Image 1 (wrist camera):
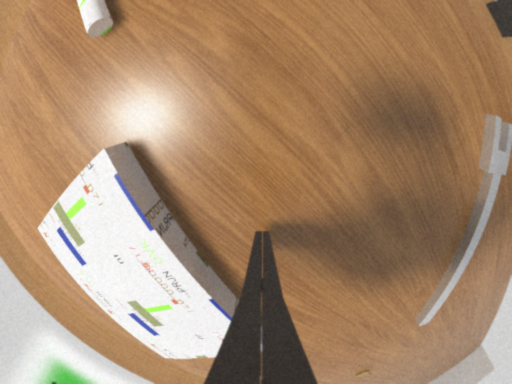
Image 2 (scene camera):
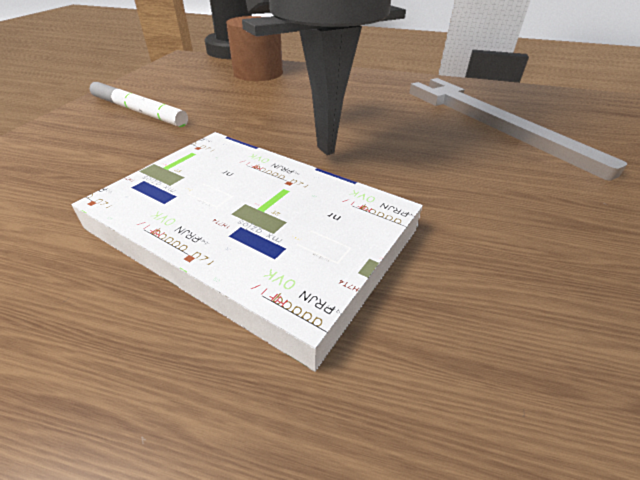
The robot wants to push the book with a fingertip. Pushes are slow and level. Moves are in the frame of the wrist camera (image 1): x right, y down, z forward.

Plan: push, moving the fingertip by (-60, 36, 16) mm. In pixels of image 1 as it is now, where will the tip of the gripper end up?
(173, 283)

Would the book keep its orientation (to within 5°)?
Yes
